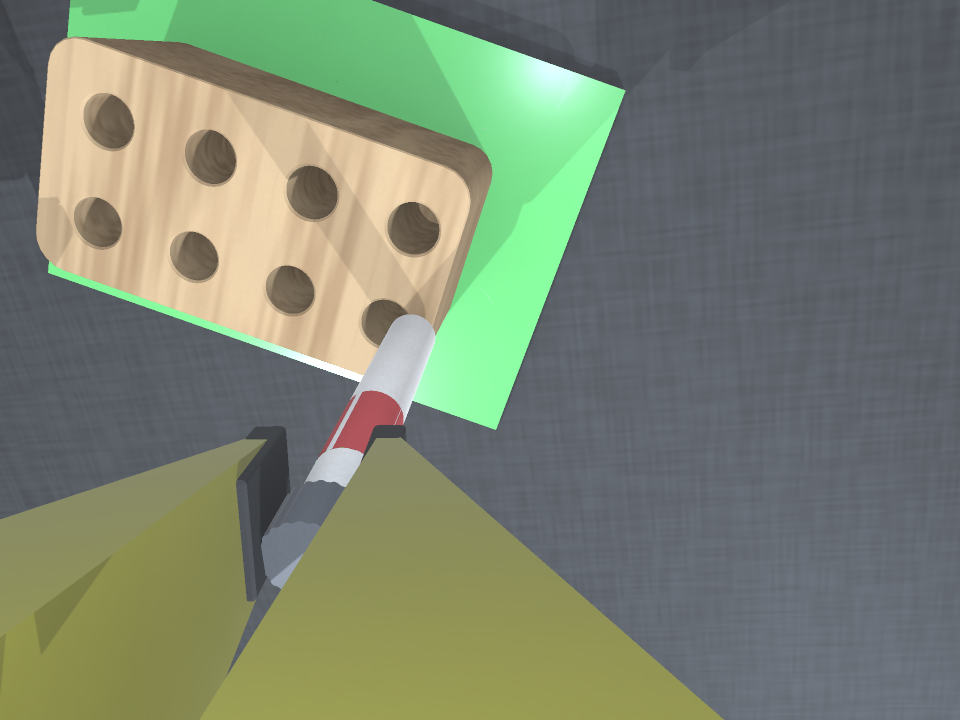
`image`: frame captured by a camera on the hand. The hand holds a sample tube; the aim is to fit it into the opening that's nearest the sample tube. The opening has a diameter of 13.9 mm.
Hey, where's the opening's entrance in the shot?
(385, 324)

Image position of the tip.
(412, 334)

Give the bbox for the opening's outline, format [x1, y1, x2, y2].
[360, 300, 409, 347]

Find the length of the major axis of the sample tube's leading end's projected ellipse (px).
42 px

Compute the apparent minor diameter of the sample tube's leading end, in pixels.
38 px

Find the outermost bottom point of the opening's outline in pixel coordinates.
(386, 347)

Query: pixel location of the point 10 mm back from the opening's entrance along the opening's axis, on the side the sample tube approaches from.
(375, 336)

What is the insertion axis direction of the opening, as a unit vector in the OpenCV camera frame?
[0.12, -0.37, 0.92]

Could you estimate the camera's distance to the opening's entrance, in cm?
20.3 cm

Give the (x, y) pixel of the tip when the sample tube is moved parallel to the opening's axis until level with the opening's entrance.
(415, 329)

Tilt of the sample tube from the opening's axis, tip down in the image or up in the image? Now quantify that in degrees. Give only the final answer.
Up, 3°

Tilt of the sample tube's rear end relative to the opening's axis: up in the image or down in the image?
Down

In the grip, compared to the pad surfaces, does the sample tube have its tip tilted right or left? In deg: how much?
Right, 7°

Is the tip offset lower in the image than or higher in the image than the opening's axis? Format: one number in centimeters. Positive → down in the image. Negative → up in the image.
+0.1

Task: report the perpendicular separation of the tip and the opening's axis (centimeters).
0.9 cm
